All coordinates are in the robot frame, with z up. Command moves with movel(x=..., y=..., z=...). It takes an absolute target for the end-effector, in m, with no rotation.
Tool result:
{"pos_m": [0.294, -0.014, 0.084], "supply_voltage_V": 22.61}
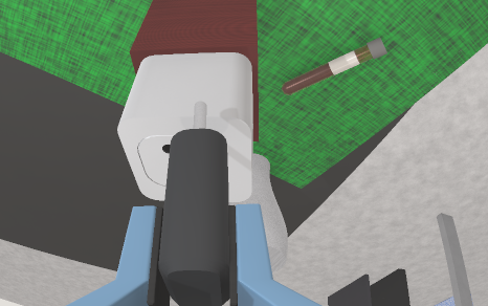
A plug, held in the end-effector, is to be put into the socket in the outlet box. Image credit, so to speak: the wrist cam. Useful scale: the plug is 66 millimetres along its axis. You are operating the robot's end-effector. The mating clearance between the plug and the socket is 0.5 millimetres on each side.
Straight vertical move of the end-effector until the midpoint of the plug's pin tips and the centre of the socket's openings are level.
movel(x=0.294, y=-0.014, z=0.080)
